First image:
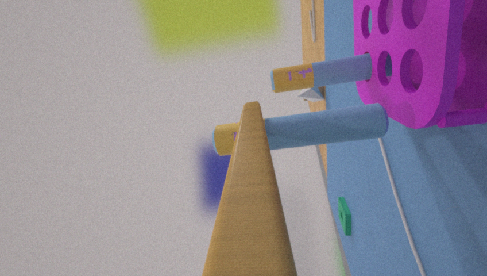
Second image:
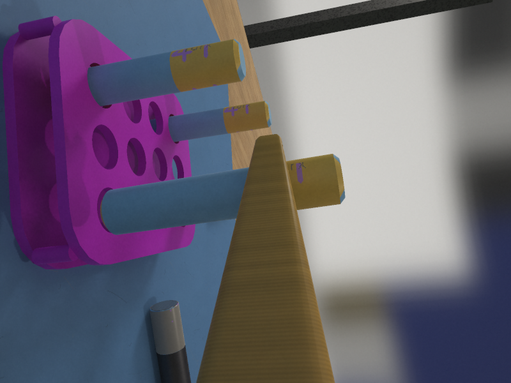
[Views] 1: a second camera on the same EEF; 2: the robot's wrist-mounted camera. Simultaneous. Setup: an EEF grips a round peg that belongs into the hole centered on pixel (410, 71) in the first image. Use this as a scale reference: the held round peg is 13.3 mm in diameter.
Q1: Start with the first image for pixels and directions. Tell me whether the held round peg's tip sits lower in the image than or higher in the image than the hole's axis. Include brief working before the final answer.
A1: Tip at [382, 119], hole at [410, 71]
Gap along the axis ≈ 9.8 mm
Pushed straight in, it lands at [411, 116]
Its miss has a component of 44.8 px toward the bottom of the picture
Scale that way ≈ 2.75 px/mm
Offset = 44.8 / 2.75 = 16.3 mm
Final answer: Lower
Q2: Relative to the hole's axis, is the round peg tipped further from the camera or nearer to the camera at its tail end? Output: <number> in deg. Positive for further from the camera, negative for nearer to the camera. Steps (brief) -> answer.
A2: If it were straight, the round peg would be seen about 69° from end-on
It's seen about 71° from end-on
Its tail end leans 71 - 69 = 2° further from the camera, so its tip points nearer to the camera
Final answer: 2
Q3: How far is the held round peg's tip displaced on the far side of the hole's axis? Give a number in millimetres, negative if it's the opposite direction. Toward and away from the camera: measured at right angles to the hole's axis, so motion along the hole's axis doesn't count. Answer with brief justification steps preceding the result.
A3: The first image: tip at [382, 119], hole at [410, 71]
The second image: tip at [111, 212], hole at [110, 210]
Let g be the gap along the axis, d the offset away from the first image's camera, and s the offset downward in the first image
s ≈ 16.3 mm
In the first image it looks 8.8 mm out along the axis: 0.9 g + 0.44 d - 0.04 s = 8.8
In the second image it looks 0.8 mm across the axis (down is positive): -0.99 d + 0.13 s = 0.8
Solving: g = 9.9 mm, d = 1.3 mm
Final answer: 1.3
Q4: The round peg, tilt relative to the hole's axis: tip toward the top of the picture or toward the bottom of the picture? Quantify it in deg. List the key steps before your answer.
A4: Tip at [382, 119]
50 mm back along its center line: [253, 136]
If it were straight, that would be at [252, 135]
The difference has a component of 1.2 px toward the bottom of the picture
At about 2.39 px/mm, that's 1.2 / 2.39 = 0.5 mm
Its tail end leans asin(0.5 / 50) = 1° that way, so its tip points toward the top of the picture
Final answer: 1 degree up
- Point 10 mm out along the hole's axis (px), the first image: [380, 76]
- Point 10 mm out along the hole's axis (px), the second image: [138, 206]
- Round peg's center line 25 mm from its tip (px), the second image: [191, 200]
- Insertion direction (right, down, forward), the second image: [-0.98, 0.12, 0.17]
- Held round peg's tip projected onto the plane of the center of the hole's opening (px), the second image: [80, 216]
